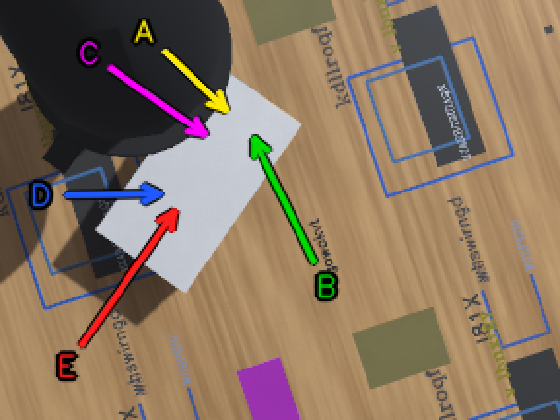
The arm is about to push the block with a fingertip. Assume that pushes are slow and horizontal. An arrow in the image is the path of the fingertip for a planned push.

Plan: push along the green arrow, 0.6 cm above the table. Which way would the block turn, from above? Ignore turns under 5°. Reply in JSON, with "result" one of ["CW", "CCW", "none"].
{"result": "CCW"}
